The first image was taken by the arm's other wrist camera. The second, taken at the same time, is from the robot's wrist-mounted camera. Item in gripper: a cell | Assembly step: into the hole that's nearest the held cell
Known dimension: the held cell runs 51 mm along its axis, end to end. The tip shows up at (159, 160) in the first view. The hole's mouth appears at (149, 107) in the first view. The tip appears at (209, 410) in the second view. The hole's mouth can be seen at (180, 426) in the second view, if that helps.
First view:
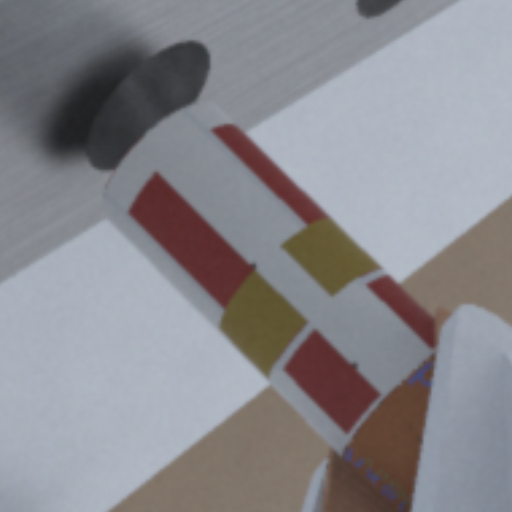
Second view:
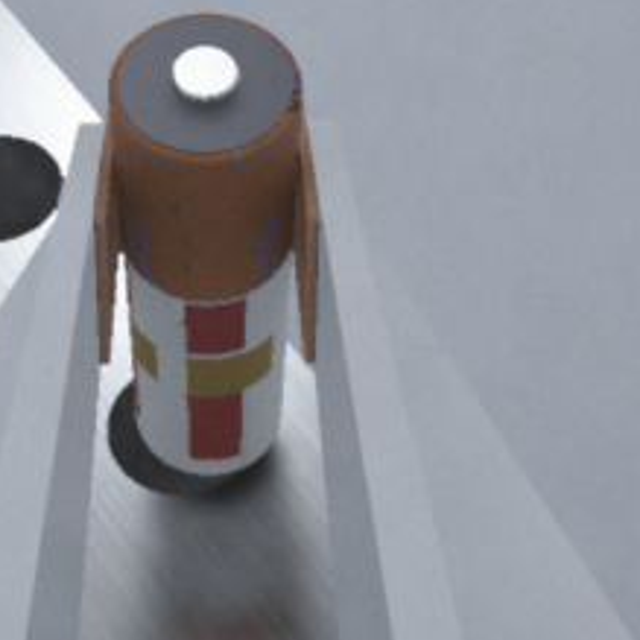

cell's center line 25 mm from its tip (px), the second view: (207, 269)
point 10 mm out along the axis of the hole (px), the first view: (226, 179)

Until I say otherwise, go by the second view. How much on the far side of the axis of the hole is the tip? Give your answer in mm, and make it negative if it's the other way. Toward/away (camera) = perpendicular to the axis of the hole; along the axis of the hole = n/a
-0.4
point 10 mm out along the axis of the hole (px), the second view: (175, 377)
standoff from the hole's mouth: 3.8 mm

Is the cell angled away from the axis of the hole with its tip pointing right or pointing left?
left

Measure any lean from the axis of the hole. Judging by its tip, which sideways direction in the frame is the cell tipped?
Left
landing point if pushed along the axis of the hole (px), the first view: (131, 133)
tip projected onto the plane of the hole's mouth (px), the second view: (210, 427)
